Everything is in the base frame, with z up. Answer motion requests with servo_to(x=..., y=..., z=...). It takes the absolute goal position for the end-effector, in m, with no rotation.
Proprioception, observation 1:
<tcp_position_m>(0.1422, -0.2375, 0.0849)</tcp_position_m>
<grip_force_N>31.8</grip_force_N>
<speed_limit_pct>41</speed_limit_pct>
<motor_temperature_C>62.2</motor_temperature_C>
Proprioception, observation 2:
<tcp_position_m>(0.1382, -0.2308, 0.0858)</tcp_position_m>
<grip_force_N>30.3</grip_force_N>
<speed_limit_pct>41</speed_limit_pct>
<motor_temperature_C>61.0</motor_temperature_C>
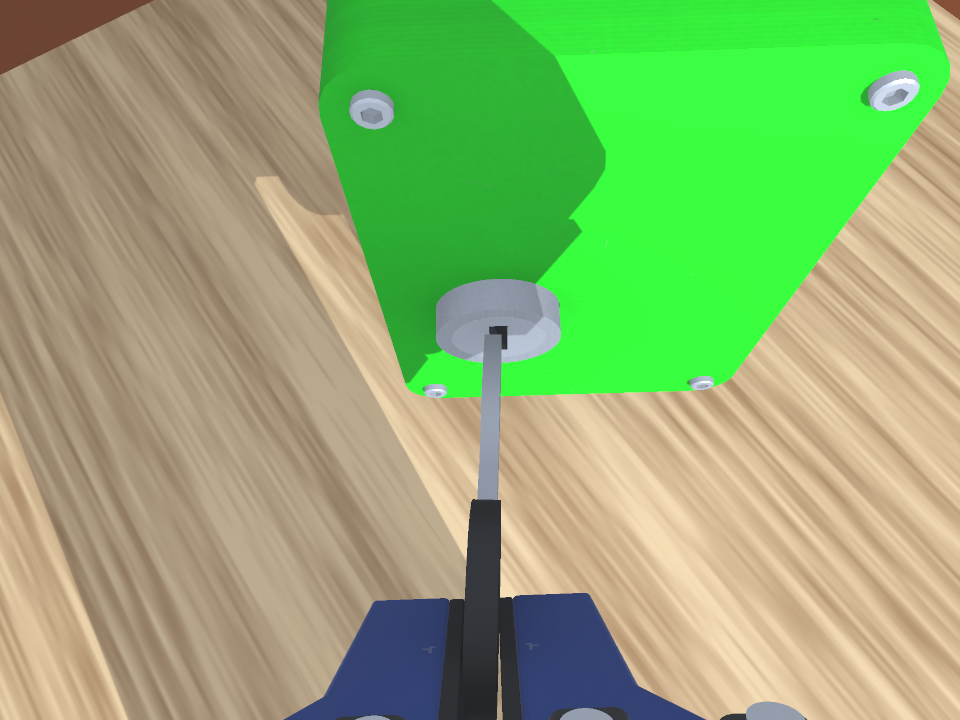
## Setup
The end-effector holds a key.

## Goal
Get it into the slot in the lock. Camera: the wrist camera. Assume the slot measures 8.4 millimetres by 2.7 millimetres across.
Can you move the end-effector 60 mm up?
servo_to(x=0.1382, y=-0.2308, z=0.1458)

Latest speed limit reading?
41%
